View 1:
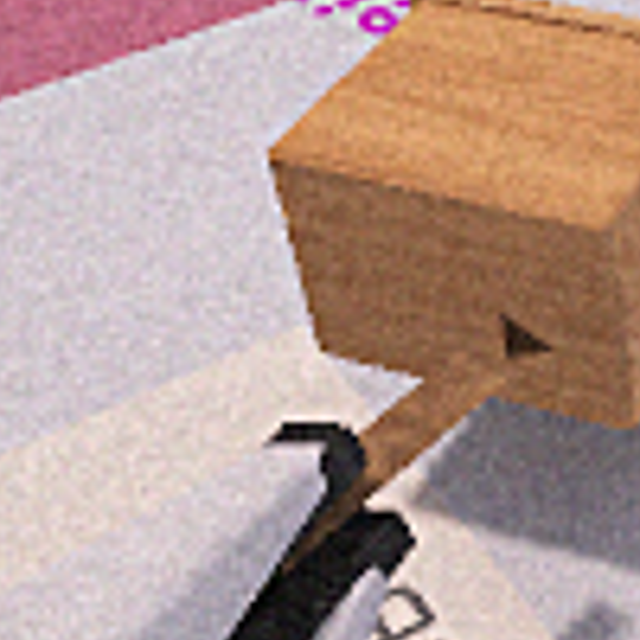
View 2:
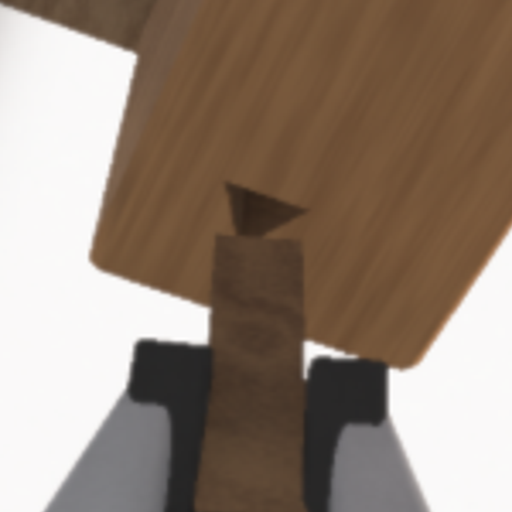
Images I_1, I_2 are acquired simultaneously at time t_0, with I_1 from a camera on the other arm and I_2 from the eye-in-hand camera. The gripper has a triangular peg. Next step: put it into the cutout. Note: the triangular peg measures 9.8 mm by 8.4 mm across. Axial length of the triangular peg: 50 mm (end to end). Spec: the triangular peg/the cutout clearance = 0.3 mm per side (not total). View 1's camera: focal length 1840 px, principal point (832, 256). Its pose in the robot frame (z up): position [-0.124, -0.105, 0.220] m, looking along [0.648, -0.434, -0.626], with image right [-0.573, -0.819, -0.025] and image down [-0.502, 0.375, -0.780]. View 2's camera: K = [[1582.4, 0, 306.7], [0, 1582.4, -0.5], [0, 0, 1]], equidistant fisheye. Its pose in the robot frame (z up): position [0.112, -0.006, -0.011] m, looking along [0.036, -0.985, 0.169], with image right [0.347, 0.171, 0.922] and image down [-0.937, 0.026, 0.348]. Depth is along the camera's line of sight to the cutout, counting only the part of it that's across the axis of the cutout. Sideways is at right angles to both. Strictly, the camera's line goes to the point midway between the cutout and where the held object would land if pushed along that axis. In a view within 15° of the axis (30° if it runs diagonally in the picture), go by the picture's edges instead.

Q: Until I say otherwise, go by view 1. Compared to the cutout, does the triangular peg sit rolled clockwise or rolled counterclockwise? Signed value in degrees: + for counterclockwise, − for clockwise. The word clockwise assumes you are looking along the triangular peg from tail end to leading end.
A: 18
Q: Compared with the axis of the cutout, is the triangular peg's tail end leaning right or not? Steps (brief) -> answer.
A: Leading end at (483, 375)
30 mm back along its center line: (345, 493)
If it were straight, that would be at (384, 505)
The difference has a component of 38.8 px left
At about 6.79 px/mm, that's 38.8 / 6.79 = 5.7 mm
Its tail end leans asin(5.7 / 30) = 11° that way, so its leading end points right
Answer: no
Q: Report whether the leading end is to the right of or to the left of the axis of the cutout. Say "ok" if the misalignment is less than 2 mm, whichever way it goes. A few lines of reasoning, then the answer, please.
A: Leading end at (483, 375), cutout at (521, 341)
Gap along the axis ≈ 9.4 mm
Pushed straight in, it lands at (511, 338)
Its miss has a component of 9.1 px left
Scale that way ≈ 6.17 px/mm
Offset = 9.1 / 6.17 = 1.5 mm
Answer: ok
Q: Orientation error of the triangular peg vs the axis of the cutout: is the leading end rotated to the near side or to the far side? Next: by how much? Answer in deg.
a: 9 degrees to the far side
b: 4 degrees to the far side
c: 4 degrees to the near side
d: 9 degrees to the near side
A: d
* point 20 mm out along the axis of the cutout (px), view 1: (460, 422)
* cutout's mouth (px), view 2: (257, 213)
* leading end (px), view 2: (256, 259)
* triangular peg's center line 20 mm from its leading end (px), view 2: (254, 355)
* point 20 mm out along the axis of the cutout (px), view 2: (242, 335)
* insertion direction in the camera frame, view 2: [0.06, -0.55, 0.83]
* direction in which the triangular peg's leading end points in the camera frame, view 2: [-0.02, -0.34, 0.94]
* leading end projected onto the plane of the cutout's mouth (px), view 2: (263, 204)
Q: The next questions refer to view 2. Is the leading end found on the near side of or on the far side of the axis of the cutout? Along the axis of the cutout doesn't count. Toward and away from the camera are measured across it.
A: near side
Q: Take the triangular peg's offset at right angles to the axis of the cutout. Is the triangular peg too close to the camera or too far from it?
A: Too close
